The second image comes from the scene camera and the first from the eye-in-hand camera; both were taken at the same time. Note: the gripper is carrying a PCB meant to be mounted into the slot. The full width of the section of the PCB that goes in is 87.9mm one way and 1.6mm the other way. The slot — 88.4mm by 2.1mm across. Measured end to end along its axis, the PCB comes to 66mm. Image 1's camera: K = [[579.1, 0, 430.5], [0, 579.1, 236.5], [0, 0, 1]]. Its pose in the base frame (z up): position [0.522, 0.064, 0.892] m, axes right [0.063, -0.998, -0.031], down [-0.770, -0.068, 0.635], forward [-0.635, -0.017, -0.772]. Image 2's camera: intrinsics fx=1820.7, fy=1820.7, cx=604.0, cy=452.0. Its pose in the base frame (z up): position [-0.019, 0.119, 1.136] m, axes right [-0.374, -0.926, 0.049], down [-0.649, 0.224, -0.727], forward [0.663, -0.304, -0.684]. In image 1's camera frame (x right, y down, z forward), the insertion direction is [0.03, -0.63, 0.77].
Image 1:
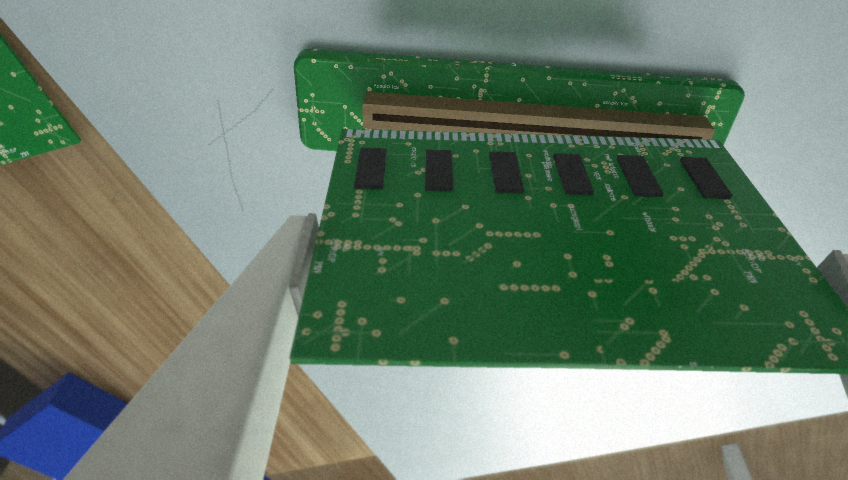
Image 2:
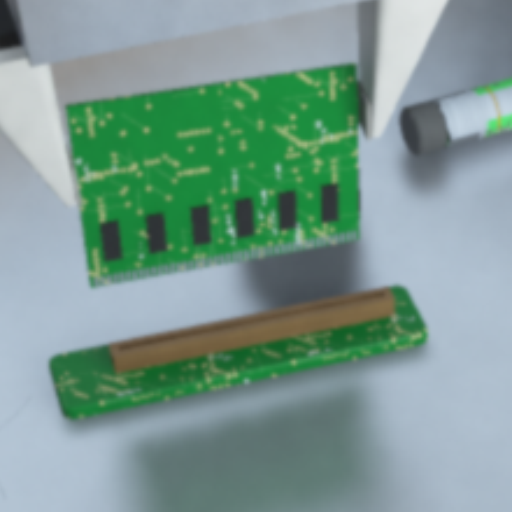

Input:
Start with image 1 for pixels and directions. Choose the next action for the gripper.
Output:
Shift the PCB 2 mm right and 9 mm to the far side. Then guide it straight in.
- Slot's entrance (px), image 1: (537, 128)
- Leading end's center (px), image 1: (531, 136)
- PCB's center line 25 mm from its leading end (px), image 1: (548, 200)
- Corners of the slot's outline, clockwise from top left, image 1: (378, 113), (696, 136), (693, 143), (378, 120)
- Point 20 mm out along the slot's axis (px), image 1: (546, 169)
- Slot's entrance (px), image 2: (254, 320)
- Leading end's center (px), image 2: (227, 262)
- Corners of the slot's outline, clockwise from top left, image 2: (123, 345), (378, 293), (380, 296), (124, 349)
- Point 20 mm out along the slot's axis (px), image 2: (249, 272)
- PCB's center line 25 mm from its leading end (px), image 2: (223, 198)
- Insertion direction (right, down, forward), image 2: [-0.05, 0.73, 0.68]
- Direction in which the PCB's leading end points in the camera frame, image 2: [-0.08, 0.73, 0.67]
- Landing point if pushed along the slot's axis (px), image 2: (233, 308)
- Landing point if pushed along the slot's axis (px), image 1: (523, 99)
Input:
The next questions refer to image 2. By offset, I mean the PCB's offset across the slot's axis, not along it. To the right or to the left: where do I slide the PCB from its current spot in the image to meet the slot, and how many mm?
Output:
To the right, 6 mm
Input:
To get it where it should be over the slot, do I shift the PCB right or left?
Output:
right
